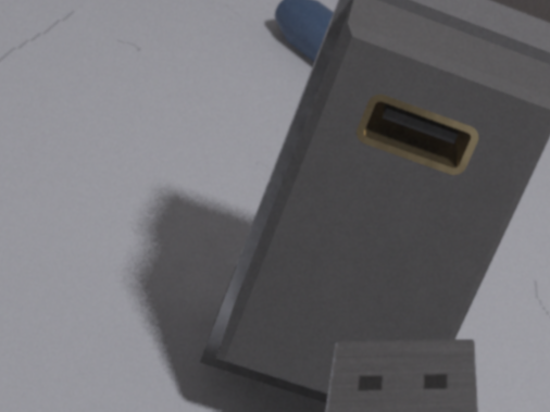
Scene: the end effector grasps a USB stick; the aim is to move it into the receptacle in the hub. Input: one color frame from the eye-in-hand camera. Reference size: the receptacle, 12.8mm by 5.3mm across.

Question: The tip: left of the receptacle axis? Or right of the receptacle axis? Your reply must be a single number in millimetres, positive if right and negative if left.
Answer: 0.4

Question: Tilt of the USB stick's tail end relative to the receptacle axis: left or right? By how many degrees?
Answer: Right, 1°

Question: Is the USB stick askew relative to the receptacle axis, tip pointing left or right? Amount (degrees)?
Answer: Left, 1°

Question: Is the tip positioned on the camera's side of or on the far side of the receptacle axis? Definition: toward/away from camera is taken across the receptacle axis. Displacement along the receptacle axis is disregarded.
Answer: Far side

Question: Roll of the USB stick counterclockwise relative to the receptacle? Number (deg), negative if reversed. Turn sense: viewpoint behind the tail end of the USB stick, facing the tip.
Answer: 22

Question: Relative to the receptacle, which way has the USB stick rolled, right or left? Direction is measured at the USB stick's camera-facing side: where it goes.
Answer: Left

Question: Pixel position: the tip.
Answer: [405, 360]

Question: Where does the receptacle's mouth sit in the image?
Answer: [417, 135]

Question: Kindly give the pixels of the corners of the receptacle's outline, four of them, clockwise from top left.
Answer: [377, 99], [472, 134], [457, 169], [362, 135]

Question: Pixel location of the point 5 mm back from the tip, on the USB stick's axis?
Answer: [403, 399]

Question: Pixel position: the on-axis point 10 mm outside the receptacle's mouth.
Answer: [414, 172]

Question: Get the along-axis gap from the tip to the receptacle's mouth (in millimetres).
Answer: 43.0 mm

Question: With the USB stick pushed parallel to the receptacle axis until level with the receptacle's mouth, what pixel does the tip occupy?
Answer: [420, 142]
